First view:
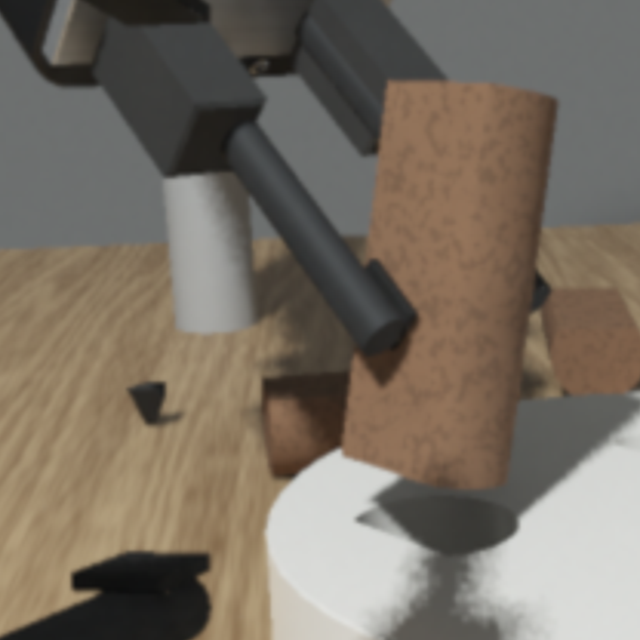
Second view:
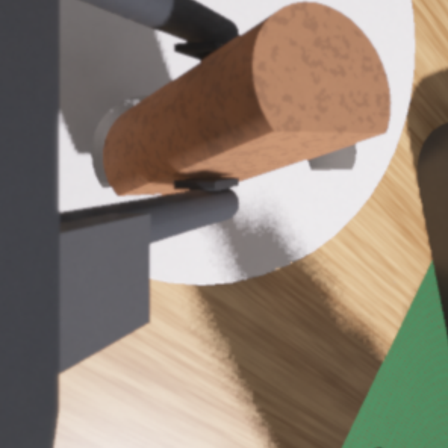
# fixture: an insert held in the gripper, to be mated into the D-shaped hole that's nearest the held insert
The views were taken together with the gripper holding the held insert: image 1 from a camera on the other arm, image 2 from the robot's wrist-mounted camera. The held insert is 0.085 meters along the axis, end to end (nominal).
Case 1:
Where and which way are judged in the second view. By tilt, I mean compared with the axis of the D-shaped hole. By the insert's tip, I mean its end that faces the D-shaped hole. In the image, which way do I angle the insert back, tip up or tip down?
Tip up
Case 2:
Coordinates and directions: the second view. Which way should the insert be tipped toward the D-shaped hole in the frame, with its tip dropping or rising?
rising
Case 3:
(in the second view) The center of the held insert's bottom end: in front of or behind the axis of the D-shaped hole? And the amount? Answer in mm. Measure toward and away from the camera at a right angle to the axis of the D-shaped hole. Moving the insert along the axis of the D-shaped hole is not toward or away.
in front, 1 mm
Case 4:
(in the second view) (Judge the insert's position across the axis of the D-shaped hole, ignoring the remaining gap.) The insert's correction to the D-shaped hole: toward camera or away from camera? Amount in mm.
Away from camera, 1 mm.
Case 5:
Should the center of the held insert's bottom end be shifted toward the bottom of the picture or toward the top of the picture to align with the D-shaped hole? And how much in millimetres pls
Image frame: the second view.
up, 2 mm
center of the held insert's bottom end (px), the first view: (422, 469)
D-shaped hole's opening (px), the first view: (435, 524)
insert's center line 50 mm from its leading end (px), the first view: (451, 247)
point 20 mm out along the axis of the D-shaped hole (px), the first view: (432, 440)
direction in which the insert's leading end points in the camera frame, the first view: [-0.13, 0.99, 0.09]
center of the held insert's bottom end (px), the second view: (163, 160)
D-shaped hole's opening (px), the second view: (149, 153)
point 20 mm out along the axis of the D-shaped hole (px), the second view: (176, 153)
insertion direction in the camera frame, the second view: [-0.65, 0.00, 0.76]
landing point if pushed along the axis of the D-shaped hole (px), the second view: (146, 159)
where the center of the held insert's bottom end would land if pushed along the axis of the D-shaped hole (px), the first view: (424, 525)
